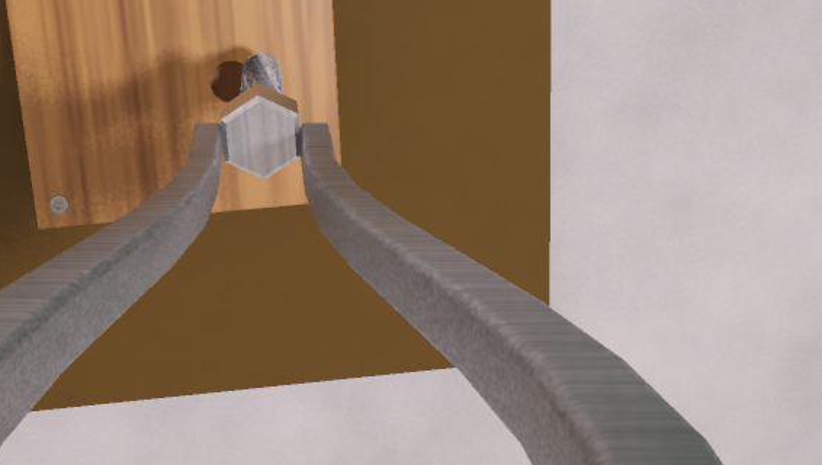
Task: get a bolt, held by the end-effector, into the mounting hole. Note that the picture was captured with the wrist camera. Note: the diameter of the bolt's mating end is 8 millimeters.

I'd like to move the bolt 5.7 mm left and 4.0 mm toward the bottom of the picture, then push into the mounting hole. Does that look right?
Not yet. Tilt the bolt's rear end 4 degrees right and 7 degrees toward the top of the picture, pivoting on its leading end. Then make that move, and guide it straight in.
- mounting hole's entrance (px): (231, 82)
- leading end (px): (261, 71)
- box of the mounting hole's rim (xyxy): [210, 60, 253, 103]
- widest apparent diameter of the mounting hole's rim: 43 px
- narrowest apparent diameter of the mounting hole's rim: 42 px
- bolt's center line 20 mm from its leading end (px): (261, 99)
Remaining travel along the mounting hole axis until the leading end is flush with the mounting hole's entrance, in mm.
Can't tell exactly from nearly end-on: probably 0 to 19 mm. A look from the side would help.
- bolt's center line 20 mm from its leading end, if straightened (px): (268, 86)
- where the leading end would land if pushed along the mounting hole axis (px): (257, 63)
